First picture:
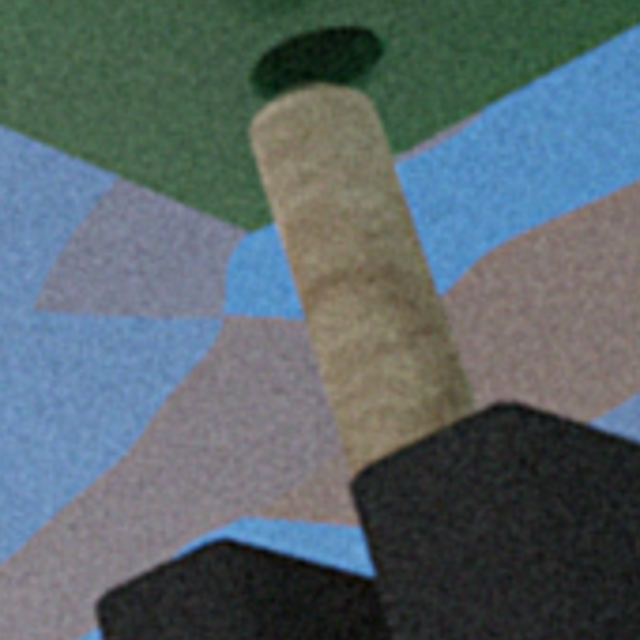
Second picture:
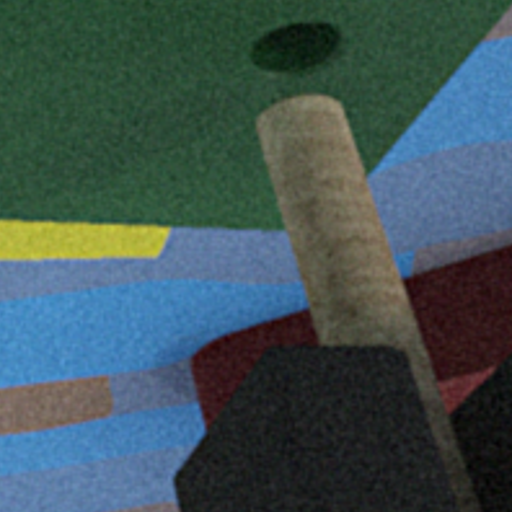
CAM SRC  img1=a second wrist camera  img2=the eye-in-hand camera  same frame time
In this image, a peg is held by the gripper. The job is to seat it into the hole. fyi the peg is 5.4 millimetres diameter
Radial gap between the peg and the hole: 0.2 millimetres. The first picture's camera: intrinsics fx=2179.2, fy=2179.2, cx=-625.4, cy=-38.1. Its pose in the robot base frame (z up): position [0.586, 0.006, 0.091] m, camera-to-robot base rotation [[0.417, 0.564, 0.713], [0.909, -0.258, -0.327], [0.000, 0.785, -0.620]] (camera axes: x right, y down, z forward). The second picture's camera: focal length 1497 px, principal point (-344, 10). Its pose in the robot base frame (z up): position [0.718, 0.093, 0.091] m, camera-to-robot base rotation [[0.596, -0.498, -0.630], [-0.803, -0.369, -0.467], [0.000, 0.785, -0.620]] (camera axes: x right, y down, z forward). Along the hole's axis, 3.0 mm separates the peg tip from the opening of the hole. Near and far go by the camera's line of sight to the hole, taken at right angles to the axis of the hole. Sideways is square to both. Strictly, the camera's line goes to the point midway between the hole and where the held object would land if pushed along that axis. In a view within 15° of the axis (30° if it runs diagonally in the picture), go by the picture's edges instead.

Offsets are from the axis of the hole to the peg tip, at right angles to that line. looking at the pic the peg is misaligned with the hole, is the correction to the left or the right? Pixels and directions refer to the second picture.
to the right
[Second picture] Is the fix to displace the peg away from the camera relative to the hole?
No
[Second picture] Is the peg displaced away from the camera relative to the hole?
Yes
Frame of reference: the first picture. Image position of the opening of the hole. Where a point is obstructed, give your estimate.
(320, 66)
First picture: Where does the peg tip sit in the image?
(306, 106)
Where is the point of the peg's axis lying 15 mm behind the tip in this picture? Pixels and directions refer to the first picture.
(403, 406)
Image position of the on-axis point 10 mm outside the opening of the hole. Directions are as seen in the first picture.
(382, 252)
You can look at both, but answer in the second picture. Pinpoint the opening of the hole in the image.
(296, 51)
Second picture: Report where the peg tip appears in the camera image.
(295, 108)
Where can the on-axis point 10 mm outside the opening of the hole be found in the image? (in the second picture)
(339, 180)
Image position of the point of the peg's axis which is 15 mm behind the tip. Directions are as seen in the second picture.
(361, 314)
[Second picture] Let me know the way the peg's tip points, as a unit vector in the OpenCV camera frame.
[0.00, -0.78, 0.62]
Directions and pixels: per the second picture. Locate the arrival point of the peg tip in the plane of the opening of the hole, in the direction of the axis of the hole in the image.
(283, 70)
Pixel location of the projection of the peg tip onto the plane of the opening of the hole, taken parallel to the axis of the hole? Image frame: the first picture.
(289, 52)
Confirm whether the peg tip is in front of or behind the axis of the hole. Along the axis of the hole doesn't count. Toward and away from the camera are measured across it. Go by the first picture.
In front
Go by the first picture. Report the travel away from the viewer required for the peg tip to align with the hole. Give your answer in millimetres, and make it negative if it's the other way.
1.9
